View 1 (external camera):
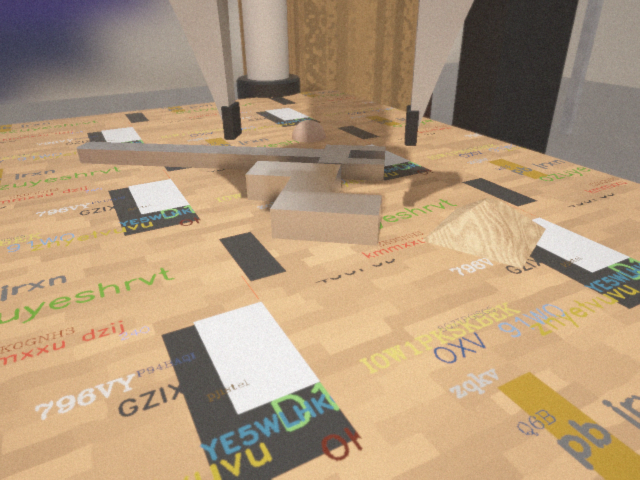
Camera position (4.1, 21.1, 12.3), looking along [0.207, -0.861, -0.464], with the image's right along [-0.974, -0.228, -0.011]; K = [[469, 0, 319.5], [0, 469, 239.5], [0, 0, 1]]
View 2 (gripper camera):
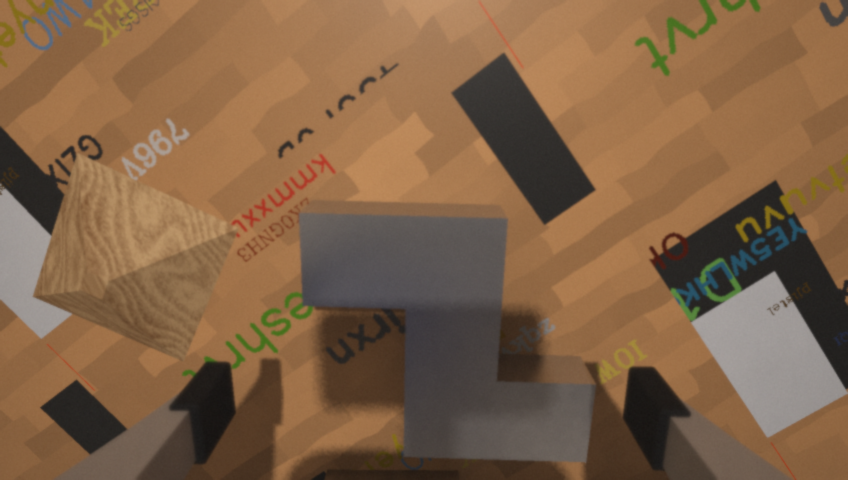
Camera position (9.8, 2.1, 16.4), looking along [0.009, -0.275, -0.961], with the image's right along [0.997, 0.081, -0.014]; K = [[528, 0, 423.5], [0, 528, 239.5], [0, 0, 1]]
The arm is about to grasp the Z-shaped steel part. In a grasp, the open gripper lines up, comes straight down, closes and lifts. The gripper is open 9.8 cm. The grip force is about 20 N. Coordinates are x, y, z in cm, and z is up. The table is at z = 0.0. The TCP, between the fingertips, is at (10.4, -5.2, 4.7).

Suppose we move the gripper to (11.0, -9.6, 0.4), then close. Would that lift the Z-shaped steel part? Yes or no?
No
